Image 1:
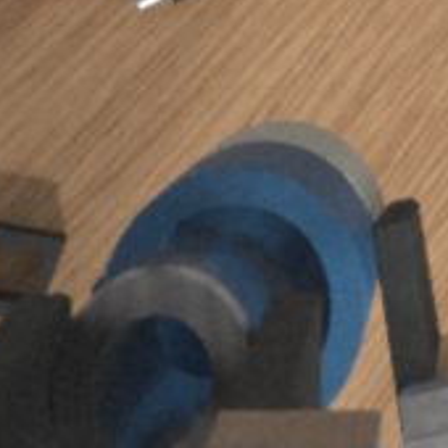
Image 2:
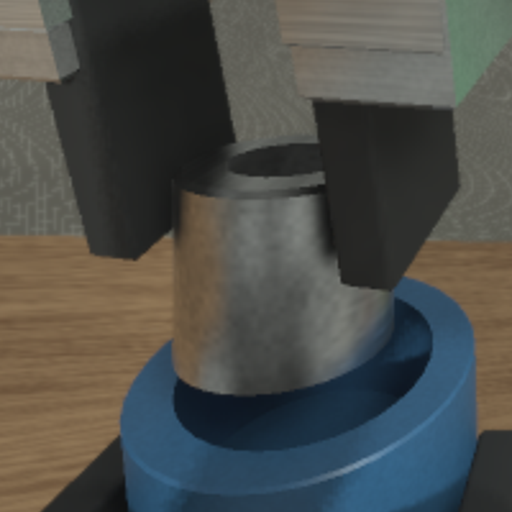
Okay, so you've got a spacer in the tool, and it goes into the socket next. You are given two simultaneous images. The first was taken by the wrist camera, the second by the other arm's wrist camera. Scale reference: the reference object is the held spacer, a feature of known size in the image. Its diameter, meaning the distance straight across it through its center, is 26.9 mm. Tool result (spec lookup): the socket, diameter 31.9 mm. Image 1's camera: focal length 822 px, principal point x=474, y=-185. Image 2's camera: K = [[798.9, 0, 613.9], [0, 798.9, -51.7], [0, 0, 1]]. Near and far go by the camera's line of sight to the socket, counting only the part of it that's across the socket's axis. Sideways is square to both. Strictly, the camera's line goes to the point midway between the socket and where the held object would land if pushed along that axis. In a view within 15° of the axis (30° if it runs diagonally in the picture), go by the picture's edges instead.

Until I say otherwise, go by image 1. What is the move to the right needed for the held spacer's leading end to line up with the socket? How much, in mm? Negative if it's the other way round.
2.7
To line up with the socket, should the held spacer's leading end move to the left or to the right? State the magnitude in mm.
2.7 mm right
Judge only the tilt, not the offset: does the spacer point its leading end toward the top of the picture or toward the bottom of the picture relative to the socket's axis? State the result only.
down
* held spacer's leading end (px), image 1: x=208, y=321
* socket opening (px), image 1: x=231, y=309
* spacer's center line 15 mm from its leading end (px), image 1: x=175, y=357
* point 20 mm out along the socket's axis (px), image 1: x=189, y=376
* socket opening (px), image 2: x=309, y=358
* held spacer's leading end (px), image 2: x=288, y=335
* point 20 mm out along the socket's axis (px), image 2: x=301, y=216
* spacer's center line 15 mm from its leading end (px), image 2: x=289, y=223
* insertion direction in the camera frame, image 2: [0.00, 0.99, 0.15]
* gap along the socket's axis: 3.2 mm
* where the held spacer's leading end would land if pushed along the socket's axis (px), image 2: x=290, y=358
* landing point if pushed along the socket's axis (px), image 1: x=214, y=312
